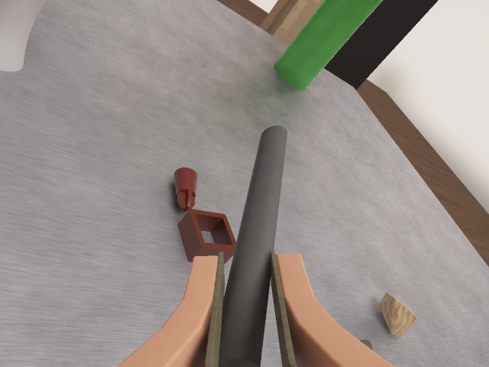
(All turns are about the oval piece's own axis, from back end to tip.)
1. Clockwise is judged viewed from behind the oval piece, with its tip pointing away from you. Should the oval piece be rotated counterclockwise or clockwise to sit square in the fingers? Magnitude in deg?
Clockwise, 31.5°
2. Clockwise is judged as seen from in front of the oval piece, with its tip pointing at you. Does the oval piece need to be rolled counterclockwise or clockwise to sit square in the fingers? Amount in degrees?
Counterclockwise, 31.5°
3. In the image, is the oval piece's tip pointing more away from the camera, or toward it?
Away
